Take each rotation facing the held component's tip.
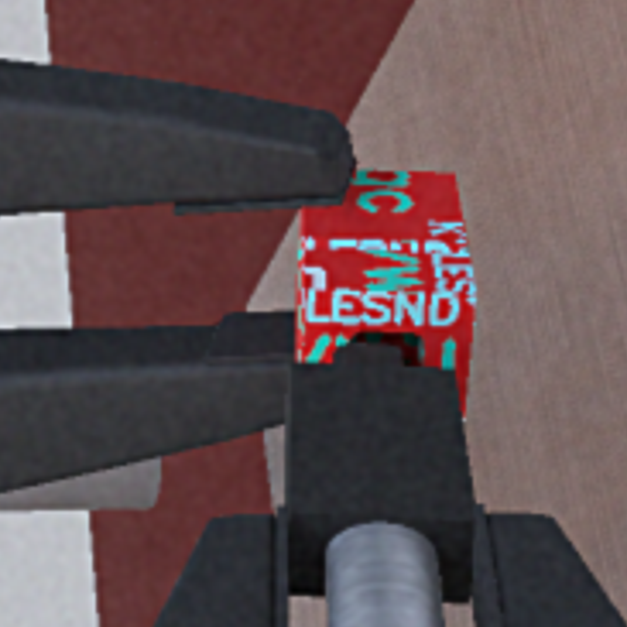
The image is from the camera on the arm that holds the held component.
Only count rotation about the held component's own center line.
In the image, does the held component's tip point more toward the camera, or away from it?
Away
